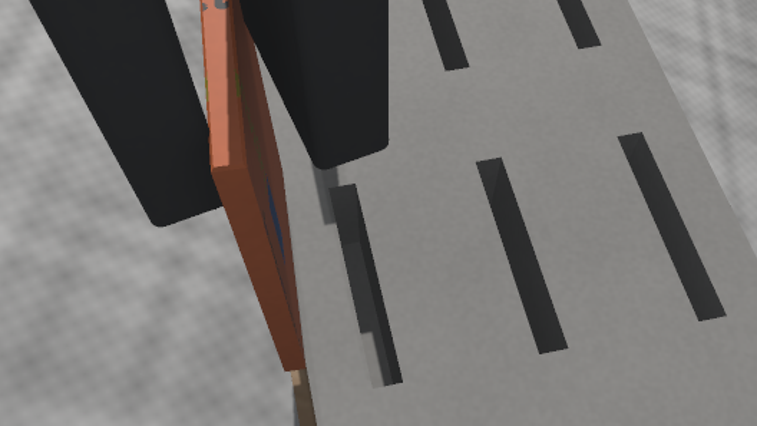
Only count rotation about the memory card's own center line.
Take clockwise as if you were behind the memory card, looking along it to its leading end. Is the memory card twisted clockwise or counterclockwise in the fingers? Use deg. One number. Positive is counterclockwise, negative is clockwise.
-15
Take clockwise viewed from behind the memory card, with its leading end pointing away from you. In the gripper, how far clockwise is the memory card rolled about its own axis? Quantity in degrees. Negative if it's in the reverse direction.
15
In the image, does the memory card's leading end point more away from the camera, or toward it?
away
